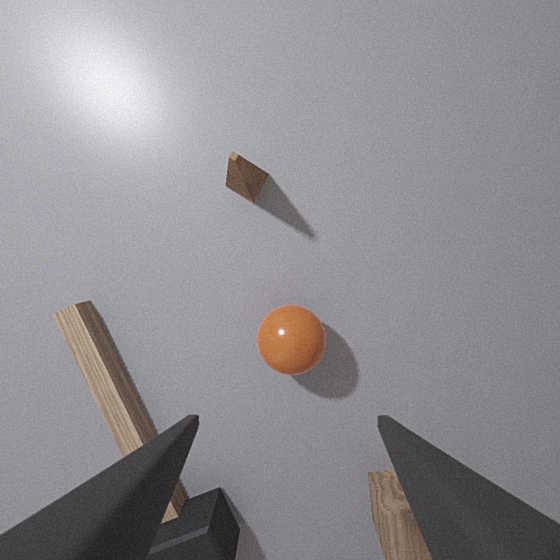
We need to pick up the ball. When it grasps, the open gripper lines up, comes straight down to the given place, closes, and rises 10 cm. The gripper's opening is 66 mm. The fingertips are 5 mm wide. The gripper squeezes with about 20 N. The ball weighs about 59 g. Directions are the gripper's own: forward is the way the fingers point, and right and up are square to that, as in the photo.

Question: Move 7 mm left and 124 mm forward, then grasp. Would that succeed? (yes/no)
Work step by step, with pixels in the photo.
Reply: Open fingertips: [235, 332] and [321, 332]
Their height above the table: 50 mm
Way in: clear.
The fingers overlap it by 6 mm from their tips.
They meet a corner or a slope.
That's too steep for friction to hold.
Answer: no

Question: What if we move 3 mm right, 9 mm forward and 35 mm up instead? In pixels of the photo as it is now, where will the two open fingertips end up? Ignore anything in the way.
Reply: [211, 321] and [381, 321]
